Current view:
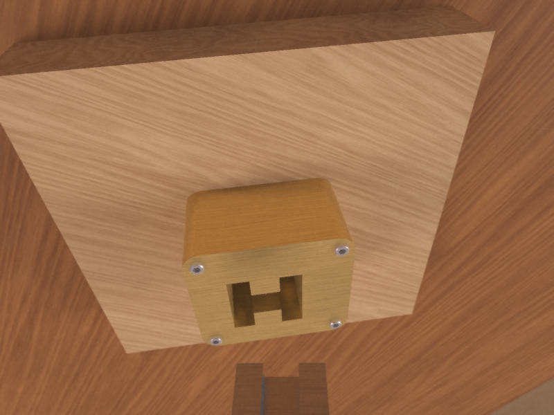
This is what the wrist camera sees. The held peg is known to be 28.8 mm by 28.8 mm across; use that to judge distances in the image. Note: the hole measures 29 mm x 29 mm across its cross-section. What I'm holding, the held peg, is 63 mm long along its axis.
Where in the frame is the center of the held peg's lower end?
[282, 385]
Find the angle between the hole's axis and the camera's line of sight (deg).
54°
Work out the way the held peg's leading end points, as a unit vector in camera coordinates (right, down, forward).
[0.02, -0.62, 0.78]
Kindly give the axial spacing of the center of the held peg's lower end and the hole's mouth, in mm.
32.6 mm
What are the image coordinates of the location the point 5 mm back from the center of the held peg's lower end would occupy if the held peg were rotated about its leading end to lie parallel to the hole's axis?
[284, 399]
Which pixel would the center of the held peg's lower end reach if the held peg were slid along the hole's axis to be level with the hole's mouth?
[271, 307]
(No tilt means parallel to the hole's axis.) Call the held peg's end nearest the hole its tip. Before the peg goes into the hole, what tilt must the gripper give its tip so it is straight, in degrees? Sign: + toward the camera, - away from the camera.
+2°
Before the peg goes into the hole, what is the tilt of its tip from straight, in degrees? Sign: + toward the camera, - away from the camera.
-2°
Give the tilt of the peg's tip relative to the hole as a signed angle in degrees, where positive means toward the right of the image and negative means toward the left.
+8°
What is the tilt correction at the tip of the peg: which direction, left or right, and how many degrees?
Left, 8°
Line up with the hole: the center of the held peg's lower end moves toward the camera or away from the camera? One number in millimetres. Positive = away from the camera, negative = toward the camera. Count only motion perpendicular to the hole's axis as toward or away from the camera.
-3.8
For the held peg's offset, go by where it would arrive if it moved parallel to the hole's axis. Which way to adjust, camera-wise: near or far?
Near.
